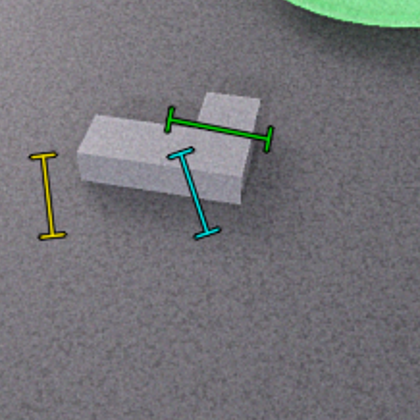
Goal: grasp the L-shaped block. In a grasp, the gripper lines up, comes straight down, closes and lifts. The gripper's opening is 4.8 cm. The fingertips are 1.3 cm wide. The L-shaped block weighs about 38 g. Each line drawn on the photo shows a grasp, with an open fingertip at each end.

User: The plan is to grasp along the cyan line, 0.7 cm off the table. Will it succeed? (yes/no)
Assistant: no
